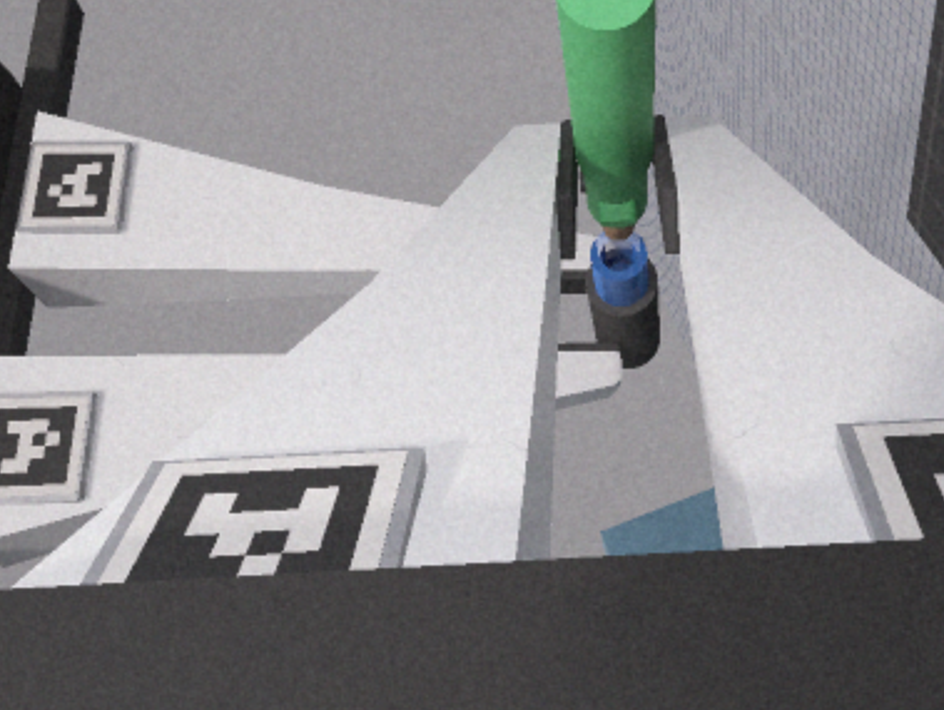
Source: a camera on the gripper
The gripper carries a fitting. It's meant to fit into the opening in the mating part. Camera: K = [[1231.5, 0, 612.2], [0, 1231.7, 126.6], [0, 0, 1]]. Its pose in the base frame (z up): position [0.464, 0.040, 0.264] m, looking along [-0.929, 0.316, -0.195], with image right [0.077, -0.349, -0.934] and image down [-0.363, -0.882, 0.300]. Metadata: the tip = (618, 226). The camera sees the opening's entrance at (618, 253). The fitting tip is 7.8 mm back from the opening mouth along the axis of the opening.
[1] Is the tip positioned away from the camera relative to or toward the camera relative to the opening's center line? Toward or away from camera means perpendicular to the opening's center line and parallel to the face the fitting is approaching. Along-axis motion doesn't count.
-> Away
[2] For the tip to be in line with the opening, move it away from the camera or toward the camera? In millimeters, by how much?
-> Toward, 1.3 mm
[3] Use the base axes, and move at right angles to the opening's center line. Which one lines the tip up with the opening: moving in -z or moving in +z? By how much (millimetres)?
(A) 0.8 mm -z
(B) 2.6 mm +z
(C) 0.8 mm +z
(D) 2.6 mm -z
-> C
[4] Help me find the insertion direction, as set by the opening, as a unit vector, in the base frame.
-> [-0.99, -0.14, -0.08]
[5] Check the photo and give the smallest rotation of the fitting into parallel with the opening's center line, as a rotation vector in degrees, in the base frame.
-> [0, 0, 4]
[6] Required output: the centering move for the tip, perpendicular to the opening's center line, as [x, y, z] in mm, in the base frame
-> [0.1, -1.1, 0.8]
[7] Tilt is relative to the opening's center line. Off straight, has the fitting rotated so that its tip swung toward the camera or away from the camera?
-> Away from the camera
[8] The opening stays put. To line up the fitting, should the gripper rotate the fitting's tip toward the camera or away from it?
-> Rotate the tip 3° toward the camera.
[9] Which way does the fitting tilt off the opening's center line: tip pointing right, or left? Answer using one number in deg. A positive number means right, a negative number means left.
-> -1
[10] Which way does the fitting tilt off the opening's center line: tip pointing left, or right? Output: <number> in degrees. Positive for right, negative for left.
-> -1
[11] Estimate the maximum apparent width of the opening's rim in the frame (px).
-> 36 px
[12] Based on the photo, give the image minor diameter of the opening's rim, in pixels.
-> 33 px
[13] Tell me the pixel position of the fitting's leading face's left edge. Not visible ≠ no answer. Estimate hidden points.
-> (602, 227)
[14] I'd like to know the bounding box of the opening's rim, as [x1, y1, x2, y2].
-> [600, 237, 636, 270]
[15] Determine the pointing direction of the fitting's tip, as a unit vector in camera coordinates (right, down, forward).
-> [0.02, 0.41, 0.91]
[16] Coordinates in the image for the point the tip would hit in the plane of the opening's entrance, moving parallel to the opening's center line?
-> (620, 245)
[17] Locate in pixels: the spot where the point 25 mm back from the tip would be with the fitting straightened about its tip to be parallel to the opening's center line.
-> (610, 153)
